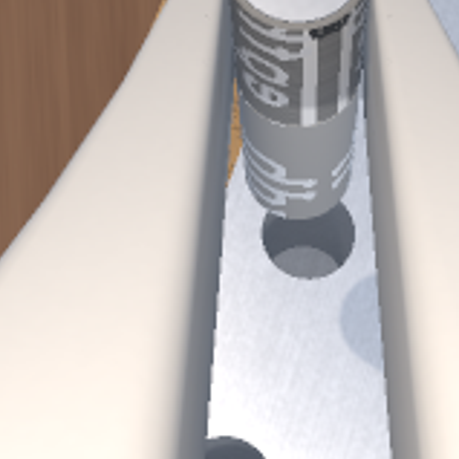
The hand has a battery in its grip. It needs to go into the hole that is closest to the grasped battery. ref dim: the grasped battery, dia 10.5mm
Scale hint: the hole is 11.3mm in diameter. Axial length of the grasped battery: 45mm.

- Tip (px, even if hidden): (298, 169)
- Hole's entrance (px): (308, 233)
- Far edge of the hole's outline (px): (311, 188)
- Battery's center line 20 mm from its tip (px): (298, 90)
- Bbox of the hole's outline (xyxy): [261, 188, 355, 279]
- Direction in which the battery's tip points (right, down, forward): [0.00, 0.45, 0.89]
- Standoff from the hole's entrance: 34 mm
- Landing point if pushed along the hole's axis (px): (291, 266)
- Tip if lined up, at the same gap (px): (318, 130)
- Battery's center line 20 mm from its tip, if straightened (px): (303, 90)
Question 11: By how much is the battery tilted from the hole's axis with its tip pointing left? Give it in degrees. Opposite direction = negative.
-1.3
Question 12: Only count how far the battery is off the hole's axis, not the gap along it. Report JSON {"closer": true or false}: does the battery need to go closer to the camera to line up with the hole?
{"closer": false}
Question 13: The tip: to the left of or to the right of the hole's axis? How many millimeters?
Left, 2 mm
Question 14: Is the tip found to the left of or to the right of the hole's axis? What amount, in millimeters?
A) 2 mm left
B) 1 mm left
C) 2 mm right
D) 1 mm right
A
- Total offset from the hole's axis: 5 mm
